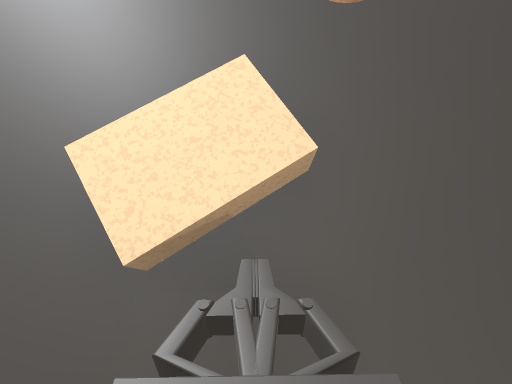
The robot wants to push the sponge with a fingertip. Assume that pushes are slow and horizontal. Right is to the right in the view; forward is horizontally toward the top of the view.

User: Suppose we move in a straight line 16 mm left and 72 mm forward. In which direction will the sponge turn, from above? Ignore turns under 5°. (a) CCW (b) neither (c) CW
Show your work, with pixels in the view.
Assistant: The push goes from (255, 269) to (227, 141).
In the view, it goes mostly up.
The center of mass is at (196, 159).
The push's line passes right of the center of mass.
Pushing up, right of the center of mass, turns it counterclockwise.
Answer: a

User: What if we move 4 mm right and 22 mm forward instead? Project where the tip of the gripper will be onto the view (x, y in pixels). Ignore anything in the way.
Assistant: (263, 226)

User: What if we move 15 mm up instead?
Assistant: (255, 266)

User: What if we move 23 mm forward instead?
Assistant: (255, 224)

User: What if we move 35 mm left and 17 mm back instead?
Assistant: (182, 304)

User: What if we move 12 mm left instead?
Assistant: (230, 269)

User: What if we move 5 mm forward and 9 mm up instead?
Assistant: (255, 257)
